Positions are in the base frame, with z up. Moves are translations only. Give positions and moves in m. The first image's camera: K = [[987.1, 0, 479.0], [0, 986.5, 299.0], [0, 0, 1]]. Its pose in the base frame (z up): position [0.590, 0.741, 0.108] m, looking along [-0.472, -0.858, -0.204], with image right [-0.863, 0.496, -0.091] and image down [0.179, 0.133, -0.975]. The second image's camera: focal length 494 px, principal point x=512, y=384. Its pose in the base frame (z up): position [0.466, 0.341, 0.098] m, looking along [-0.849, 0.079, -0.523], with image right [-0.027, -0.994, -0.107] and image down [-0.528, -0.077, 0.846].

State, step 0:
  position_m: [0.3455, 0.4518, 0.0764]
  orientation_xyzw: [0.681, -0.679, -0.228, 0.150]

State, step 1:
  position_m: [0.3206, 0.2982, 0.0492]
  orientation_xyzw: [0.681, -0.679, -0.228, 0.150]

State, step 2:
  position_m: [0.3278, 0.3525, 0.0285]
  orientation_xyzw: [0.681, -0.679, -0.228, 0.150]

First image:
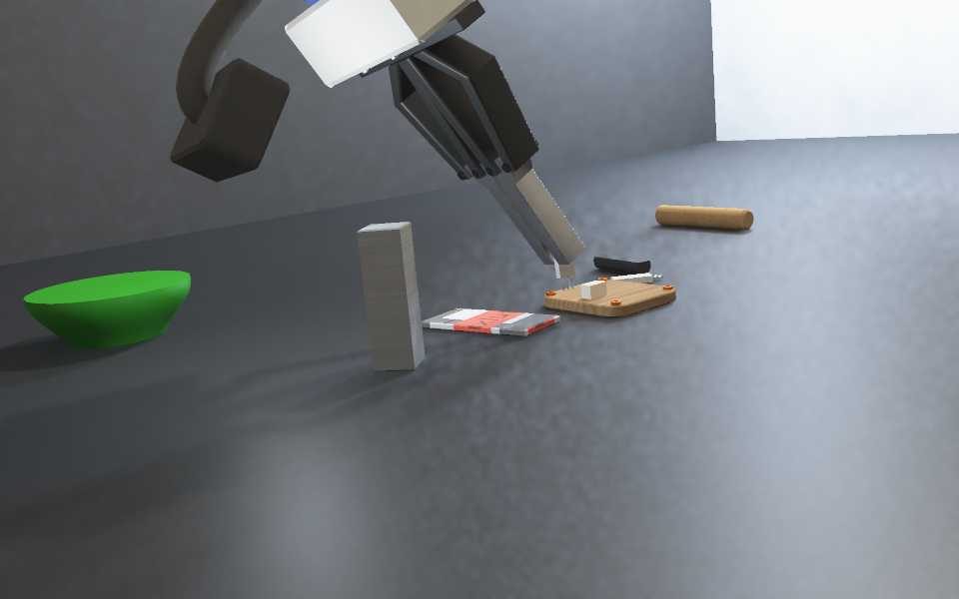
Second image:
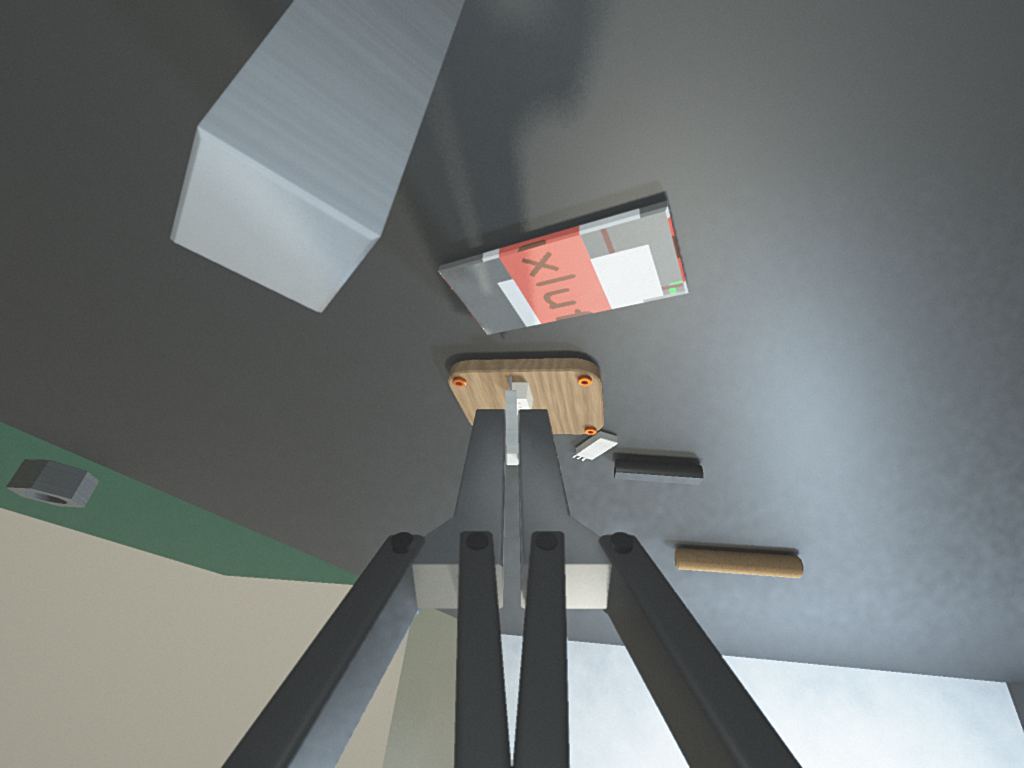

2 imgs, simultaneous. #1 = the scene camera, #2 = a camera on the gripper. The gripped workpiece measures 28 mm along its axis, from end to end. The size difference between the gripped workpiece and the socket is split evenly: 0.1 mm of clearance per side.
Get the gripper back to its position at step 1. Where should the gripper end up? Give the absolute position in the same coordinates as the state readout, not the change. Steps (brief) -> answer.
Now at [0.3278, 0.3525, 0.0285]
Move by [-0.0072, -0.0543, 0.0207]
x: 0.3278 - 0.0072 = 0.3206
y: 0.3525 - 0.0543 = 0.2982
z: 0.0285 + 0.0207 = 0.0492
Final answer: [0.3206, 0.2982, 0.0492]
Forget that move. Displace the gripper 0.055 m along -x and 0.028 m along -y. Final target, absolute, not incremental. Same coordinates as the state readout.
[0.2728, 0.3245, 0.0285]
